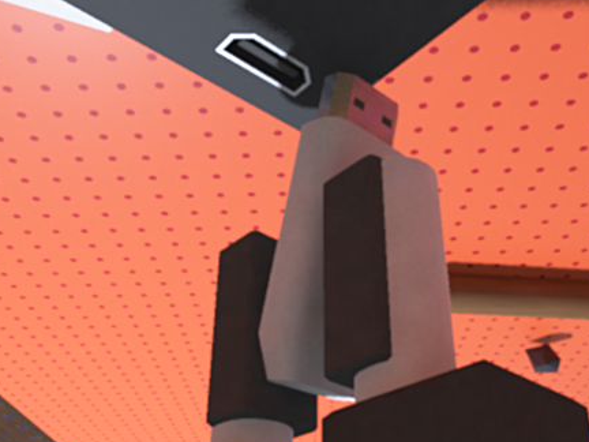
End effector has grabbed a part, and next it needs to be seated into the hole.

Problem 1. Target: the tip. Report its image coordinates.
[367, 92]

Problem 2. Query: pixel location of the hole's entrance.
[269, 62]

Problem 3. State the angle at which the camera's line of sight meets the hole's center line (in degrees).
45.0

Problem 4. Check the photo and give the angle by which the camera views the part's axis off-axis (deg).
59.8

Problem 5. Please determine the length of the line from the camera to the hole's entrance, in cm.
11.7 cm

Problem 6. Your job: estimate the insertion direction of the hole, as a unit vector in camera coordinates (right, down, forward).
[-0.01, -0.88, 0.47]

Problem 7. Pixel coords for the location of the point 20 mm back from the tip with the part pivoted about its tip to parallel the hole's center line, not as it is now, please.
[374, 198]

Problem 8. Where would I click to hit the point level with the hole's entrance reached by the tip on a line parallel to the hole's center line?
[365, 72]

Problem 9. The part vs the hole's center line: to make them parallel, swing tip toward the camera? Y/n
no

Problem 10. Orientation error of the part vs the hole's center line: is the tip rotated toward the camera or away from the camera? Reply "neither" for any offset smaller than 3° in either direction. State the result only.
toward

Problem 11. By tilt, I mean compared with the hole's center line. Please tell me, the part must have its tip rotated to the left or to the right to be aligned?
To the left.

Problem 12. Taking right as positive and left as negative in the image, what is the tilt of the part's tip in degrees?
11.8°

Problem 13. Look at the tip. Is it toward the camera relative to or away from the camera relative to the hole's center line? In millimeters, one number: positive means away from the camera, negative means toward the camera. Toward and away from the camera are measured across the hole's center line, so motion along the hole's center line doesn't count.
3.0
